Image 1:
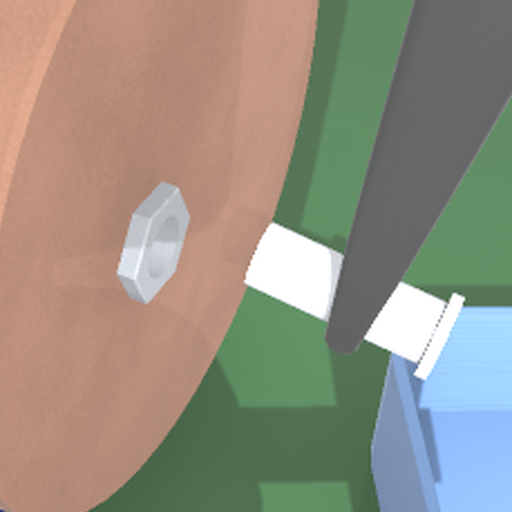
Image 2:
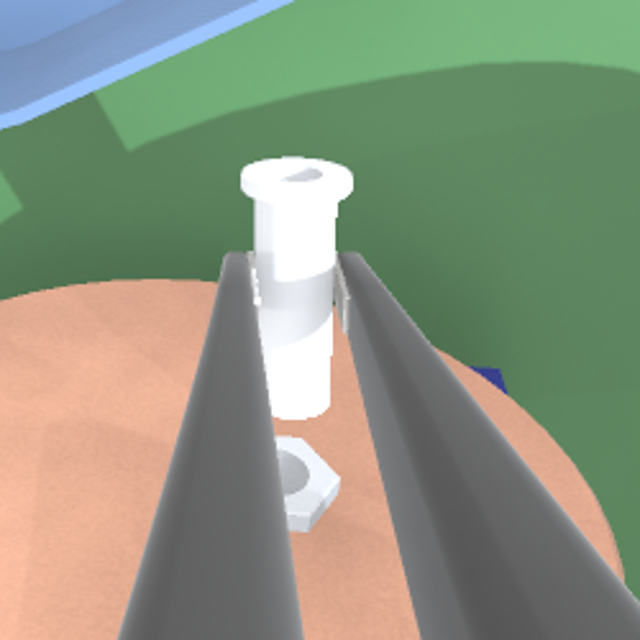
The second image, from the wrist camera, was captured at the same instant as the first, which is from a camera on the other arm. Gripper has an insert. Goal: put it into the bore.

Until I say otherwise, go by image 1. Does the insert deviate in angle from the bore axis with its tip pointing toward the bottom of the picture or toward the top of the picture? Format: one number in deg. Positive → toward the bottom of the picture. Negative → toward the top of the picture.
-5
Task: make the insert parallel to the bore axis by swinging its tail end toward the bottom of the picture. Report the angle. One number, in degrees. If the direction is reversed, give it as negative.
-5
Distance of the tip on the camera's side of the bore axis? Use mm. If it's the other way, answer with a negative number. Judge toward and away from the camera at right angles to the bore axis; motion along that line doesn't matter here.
+3.9
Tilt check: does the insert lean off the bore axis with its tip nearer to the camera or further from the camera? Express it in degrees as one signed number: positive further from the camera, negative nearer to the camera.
-10
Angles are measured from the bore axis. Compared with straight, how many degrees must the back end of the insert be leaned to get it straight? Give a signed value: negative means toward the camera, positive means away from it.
-10°
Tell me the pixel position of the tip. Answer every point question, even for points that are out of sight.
(259, 253)
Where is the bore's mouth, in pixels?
(163, 247)
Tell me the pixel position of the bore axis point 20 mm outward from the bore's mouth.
(269, 285)
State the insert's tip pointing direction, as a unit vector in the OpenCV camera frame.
[-0.90, -0.43, 0.07]
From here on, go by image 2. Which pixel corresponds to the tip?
(290, 400)
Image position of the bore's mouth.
(272, 471)
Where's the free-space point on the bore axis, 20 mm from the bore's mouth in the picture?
(288, 362)
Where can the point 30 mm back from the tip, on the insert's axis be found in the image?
(295, 199)
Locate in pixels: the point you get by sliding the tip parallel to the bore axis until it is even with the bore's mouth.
(276, 497)
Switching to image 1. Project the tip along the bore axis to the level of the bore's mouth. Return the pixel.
(164, 219)
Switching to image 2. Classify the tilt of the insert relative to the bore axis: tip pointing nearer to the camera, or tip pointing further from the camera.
nearer
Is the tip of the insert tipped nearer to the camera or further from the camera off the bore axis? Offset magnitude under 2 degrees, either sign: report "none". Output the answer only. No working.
nearer
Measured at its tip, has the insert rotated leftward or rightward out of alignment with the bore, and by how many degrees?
Rightward, 6°
